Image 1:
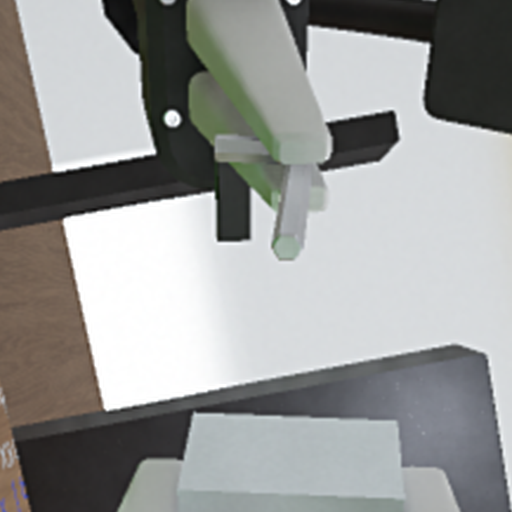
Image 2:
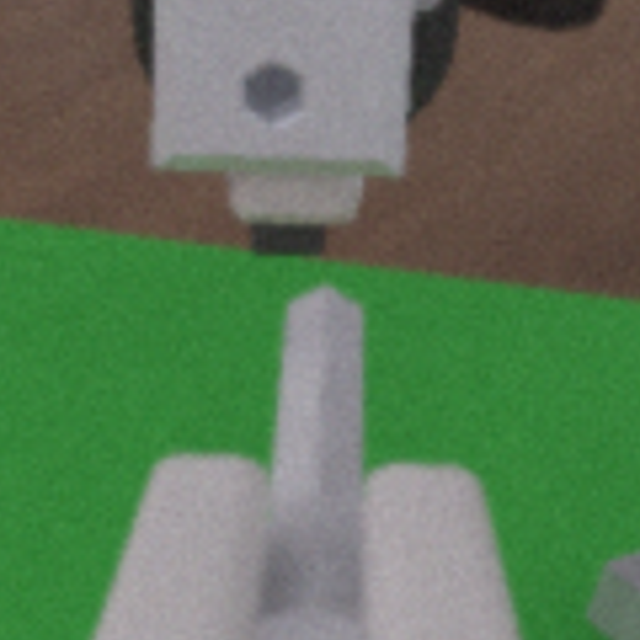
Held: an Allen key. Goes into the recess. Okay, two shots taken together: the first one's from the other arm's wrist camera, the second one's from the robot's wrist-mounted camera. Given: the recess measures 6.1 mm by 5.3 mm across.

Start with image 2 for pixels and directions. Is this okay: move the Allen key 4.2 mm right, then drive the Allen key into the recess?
Not yet. That move goes the wrong way. Shift the Allen key 4.2 mm left. Then push it straight in.
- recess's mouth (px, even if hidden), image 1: (264, 490)
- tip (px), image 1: (287, 248)
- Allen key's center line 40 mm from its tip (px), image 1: (298, 172)
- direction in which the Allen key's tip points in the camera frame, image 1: [-0.04, 0.55, -0.83]
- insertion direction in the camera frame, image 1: [-0.02, 0.57, -0.82]
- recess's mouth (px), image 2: (273, 95)
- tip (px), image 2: (324, 324)
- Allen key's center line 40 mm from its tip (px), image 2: (312, 567)
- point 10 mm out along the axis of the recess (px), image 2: (272, 122)
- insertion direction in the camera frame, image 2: [0.01, -0.38, 0.93]
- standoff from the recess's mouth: 64.0 mm
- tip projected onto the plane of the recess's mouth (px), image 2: (317, 95)
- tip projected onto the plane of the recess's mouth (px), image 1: (266, 463)

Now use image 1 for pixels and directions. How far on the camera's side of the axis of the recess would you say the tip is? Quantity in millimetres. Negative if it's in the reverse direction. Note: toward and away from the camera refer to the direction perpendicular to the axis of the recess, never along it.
4.2

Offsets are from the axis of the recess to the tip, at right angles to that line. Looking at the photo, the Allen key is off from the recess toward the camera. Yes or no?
Yes
